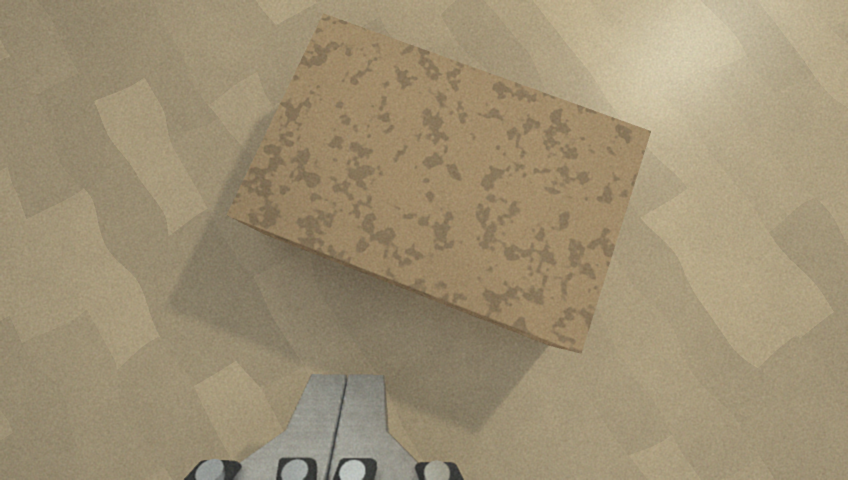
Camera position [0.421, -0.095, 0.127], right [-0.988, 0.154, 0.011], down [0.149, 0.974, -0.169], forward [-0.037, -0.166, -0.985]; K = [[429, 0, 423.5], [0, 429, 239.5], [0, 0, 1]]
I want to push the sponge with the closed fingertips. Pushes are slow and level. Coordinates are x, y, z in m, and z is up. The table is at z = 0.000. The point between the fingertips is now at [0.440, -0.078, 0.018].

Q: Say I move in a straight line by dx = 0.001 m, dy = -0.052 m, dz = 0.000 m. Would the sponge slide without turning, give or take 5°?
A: No

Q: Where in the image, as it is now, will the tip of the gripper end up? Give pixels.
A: [320, 193]

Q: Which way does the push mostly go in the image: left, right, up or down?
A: up

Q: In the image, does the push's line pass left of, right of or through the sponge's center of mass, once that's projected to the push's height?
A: Left of it

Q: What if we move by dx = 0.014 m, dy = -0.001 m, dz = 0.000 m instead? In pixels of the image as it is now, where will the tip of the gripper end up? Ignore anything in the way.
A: [292, 403]
